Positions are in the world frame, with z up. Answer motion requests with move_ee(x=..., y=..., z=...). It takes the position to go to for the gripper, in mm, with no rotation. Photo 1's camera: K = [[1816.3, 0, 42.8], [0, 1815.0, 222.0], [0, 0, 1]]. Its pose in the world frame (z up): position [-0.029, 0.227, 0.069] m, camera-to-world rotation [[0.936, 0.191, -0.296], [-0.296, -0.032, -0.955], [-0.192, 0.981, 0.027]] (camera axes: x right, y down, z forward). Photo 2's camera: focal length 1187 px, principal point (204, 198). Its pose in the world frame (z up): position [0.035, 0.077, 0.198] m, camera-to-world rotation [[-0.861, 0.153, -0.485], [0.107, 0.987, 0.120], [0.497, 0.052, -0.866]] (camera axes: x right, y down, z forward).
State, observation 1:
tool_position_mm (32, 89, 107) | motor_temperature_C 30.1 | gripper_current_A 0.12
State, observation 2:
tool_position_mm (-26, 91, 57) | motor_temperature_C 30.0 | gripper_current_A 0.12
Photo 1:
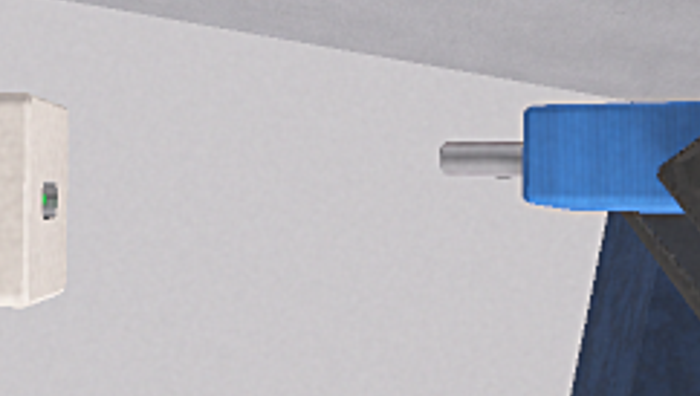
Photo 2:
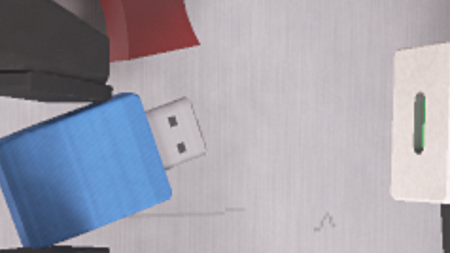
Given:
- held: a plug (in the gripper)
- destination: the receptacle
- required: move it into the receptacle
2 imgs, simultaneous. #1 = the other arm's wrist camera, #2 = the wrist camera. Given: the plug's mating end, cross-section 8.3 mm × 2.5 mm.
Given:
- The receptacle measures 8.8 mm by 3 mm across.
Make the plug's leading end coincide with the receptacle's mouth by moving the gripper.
move_ee(x=-56, y=94, z=66)
